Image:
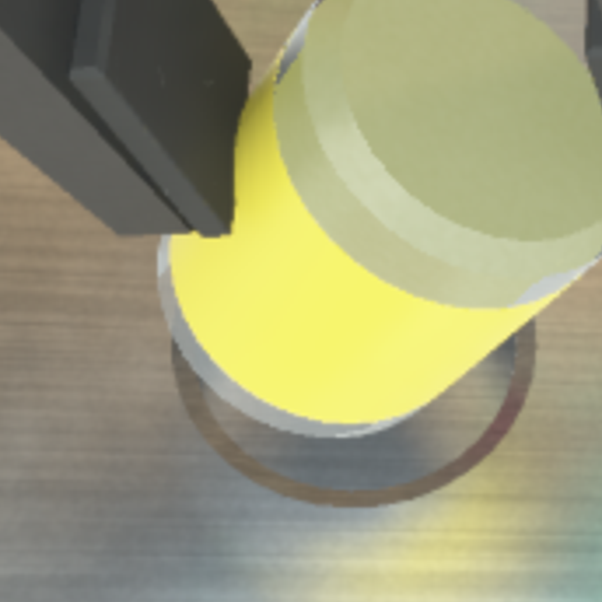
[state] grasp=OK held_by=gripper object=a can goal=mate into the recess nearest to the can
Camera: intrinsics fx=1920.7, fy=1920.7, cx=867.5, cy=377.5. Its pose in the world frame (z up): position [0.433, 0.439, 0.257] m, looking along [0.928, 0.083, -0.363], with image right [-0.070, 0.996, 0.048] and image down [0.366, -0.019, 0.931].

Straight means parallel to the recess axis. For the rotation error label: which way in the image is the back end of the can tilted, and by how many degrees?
Right, 20°
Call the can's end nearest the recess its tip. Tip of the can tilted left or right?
Left
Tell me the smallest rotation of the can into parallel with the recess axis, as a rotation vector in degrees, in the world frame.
[0, -1, 20]
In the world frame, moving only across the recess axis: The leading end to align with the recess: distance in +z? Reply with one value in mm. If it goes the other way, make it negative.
-2.1
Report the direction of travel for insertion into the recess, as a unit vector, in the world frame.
[0.99, -0.15, 0.00]
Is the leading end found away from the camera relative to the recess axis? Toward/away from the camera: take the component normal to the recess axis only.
No
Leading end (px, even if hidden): [311, 296]
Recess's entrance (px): [357, 339]
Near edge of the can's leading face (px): [317, 422]
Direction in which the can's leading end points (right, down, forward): [-0.55, 0.32, 0.77]
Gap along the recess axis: 14.7 mm
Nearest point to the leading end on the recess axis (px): [354, 276]
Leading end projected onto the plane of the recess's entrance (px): [317, 358]
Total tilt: 20°
